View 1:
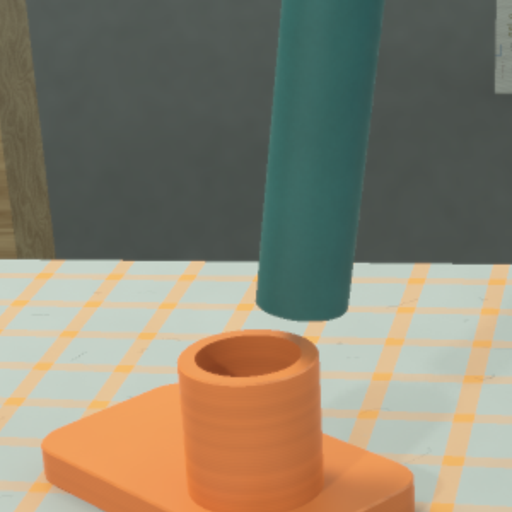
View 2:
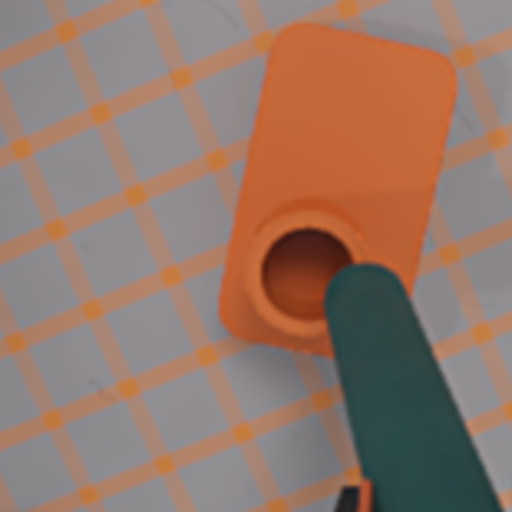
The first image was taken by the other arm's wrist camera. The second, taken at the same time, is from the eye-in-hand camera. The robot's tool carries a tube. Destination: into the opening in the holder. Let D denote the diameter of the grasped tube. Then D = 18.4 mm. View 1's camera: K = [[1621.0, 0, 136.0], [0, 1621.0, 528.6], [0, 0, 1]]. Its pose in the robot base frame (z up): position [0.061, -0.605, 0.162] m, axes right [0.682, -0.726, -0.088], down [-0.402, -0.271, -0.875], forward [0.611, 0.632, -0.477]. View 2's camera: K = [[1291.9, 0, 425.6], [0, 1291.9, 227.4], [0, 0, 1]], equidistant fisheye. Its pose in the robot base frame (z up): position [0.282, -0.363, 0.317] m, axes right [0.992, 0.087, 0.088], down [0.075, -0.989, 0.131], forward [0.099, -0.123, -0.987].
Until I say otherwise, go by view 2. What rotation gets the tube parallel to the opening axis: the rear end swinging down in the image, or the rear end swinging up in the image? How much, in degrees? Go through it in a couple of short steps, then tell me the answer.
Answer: Tip at (365, 302)
50 mm back along its center line: (393, 388)
If it were straight, that would be at (377, 356)
The difference has a component of 33.7 px down in the image
At about 5.46 px/mm, that's 33.7 / 5.46 = 6.2 mm
Its rear end leans asin(6.2 / 50) = 7° that way, so its tip points up in the image
=> 7° up
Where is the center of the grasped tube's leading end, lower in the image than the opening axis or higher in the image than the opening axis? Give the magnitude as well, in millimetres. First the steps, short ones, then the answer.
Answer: Tip at (365, 302), opening at (308, 274)
Gap along the axis ≈ 7.4 mm
Pushed straight in, it lands at (363, 296)
Its miss has a component of 22.6 px down in the image
Scale that way ≈ 4.48 px/mm
Offset = 22.6 / 4.48 = 5.0 mm
=> 5.0 mm lower
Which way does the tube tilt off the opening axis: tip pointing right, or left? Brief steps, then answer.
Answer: Tip at (365, 302)
50 mm back along its center line: (393, 388)
If it were straight, that would be at (377, 356)
The difference has a component of 16.4 px right
At about 5.63 px/mm, that's 16.4 / 5.63 = 2.9 mm
Its rear end leans asin(2.9 / 50) = 3° that way, so its tip points left
=> left
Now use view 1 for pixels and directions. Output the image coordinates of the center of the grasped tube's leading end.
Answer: (301, 303)
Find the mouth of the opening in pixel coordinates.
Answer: (247, 355)
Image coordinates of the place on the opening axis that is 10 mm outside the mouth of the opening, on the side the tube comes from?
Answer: (244, 307)
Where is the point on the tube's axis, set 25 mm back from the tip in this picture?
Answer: (314, 181)
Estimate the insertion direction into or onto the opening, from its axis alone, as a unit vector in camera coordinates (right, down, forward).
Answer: [0.09, 0.87, 0.48]
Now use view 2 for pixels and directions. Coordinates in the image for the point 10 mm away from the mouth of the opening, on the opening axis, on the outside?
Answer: (308, 282)
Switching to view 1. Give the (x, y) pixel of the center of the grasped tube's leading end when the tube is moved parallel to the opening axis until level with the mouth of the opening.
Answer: (303, 338)
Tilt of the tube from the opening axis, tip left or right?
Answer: left
